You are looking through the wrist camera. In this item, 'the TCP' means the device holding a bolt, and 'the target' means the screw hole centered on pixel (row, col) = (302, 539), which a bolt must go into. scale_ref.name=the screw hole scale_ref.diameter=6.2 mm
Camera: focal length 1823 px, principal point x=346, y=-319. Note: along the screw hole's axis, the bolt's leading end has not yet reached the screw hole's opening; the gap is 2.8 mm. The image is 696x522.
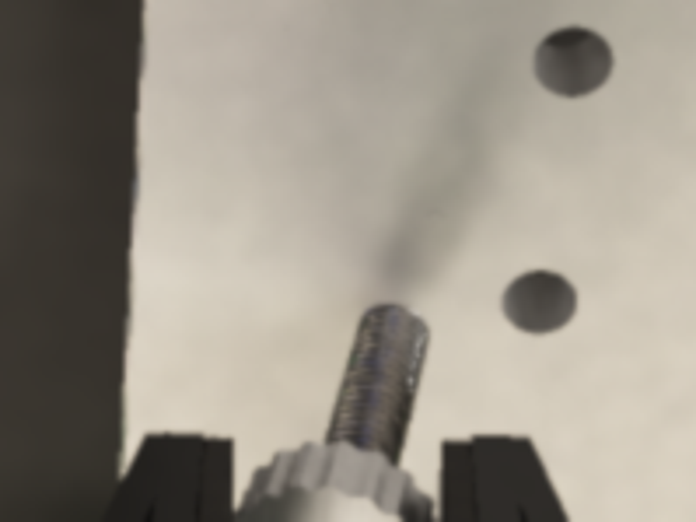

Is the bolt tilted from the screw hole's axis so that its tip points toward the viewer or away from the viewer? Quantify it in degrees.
Away, 1.4 deg
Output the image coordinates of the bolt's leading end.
x=394, y=330
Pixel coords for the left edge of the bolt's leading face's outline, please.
x=359, y=328
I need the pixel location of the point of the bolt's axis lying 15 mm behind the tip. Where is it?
x=358, y=464
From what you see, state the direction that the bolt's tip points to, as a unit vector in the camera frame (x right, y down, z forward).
[0.20, -0.32, 0.93]
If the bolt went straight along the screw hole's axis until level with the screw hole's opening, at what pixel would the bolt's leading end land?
x=394, y=307
